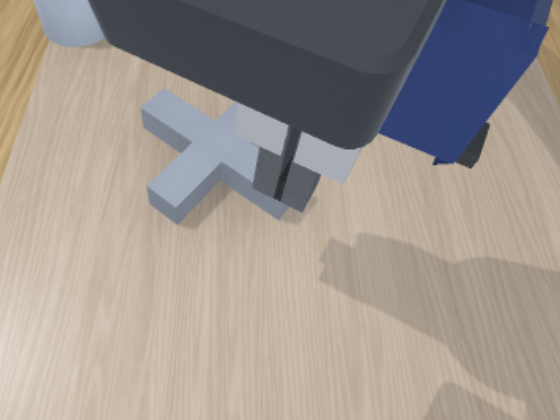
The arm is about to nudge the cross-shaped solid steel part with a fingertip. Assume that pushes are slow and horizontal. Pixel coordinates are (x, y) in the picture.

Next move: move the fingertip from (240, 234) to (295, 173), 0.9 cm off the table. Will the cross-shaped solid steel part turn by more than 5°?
Yes.
